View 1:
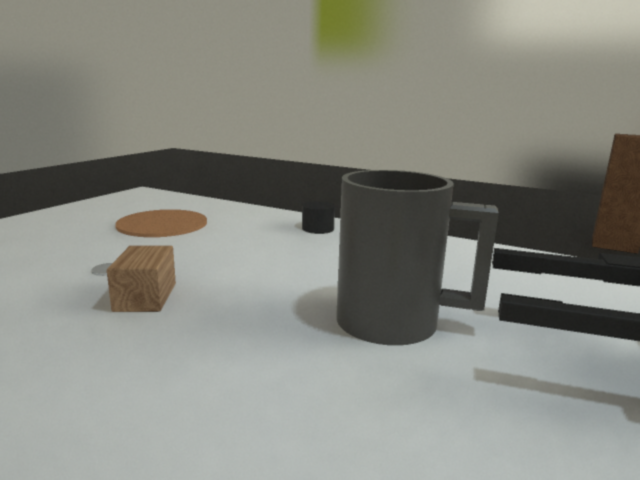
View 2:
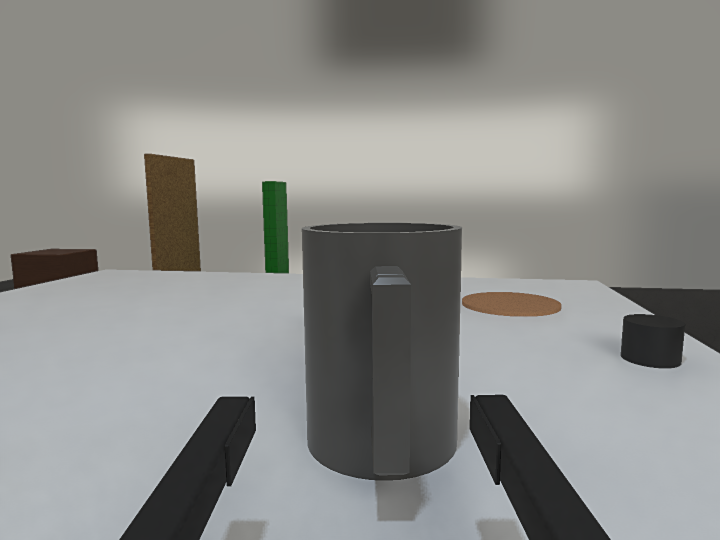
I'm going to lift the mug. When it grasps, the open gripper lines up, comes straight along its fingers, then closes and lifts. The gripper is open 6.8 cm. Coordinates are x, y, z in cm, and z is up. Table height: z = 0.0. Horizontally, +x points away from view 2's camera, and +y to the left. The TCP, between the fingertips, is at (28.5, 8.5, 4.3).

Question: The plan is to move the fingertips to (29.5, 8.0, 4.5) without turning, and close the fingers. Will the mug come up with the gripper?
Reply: Yes
